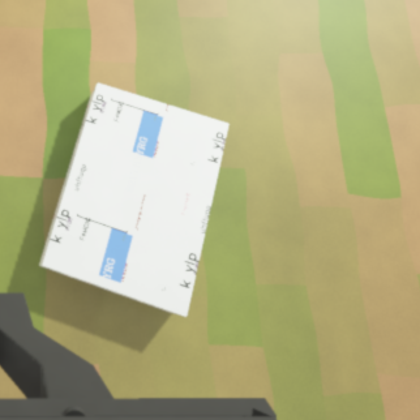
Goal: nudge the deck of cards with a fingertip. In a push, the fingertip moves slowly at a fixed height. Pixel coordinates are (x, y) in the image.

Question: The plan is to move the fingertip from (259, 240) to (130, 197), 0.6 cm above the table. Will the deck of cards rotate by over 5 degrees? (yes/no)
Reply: no
